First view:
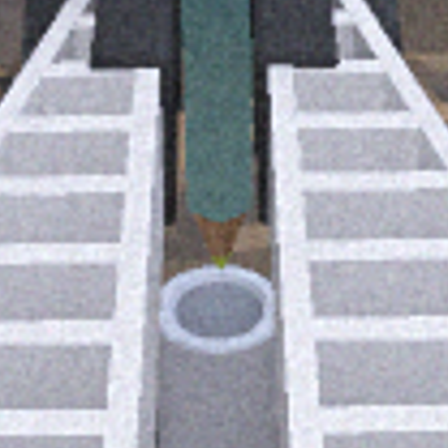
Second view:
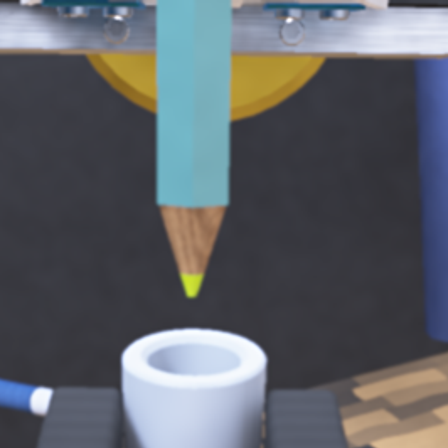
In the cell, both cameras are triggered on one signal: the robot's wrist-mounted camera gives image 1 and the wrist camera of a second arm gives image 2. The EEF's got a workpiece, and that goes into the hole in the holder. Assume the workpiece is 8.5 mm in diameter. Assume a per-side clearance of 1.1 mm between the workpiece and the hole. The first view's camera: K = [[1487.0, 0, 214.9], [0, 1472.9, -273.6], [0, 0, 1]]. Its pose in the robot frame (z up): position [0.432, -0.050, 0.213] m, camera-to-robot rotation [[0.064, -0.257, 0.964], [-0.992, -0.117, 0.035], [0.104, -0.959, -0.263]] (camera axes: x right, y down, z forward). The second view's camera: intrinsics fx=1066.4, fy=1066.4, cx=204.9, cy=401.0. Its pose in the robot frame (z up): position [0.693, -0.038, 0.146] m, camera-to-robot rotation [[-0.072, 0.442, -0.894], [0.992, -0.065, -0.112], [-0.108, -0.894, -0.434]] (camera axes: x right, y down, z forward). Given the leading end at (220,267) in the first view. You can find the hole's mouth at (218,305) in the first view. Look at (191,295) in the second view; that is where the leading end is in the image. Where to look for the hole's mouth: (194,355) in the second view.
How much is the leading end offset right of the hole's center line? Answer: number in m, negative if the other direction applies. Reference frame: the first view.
0.000
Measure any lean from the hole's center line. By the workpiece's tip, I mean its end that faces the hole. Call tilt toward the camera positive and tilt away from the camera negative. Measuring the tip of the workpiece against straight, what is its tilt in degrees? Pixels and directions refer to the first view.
-6°
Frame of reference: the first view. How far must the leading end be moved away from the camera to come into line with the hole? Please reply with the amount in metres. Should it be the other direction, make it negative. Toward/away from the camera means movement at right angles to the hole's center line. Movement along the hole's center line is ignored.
0.001
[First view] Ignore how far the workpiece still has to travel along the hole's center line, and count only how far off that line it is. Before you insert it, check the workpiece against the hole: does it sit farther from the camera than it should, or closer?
Closer
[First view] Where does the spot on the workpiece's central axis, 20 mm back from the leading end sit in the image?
(218,128)
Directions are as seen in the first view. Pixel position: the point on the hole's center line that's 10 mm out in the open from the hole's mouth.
(217,233)
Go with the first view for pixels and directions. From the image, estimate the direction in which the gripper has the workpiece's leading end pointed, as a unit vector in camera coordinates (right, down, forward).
[0.02, 0.92, 0.38]
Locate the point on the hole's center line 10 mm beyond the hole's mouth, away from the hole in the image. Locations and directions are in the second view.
(195,268)
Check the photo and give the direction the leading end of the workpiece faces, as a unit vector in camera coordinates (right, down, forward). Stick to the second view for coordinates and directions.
[-0.01, 0.95, 0.32]
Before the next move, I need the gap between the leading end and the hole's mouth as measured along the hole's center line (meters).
0.006
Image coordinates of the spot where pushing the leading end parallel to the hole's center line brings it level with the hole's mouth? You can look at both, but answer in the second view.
(191,349)
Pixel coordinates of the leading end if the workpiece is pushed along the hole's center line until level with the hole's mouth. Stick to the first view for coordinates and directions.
(221,313)
